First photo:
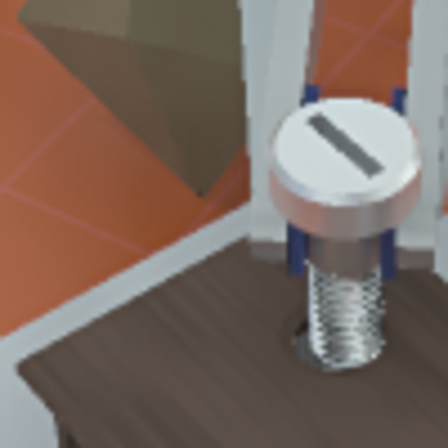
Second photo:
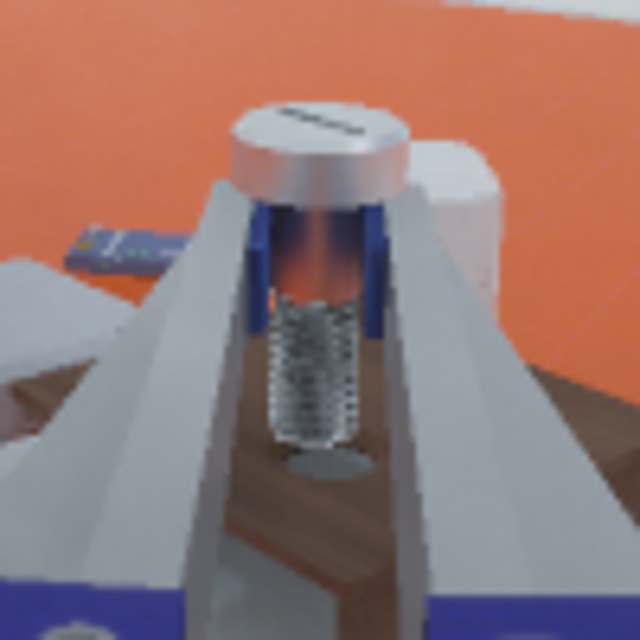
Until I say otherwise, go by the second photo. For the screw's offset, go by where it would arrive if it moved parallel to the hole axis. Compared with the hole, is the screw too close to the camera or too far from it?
Too far
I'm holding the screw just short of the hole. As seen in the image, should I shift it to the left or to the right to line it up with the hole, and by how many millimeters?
To the right, 2 mm
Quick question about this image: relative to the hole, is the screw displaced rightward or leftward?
It's displaced leftward.
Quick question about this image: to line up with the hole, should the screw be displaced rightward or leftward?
It should be displaced rightward.
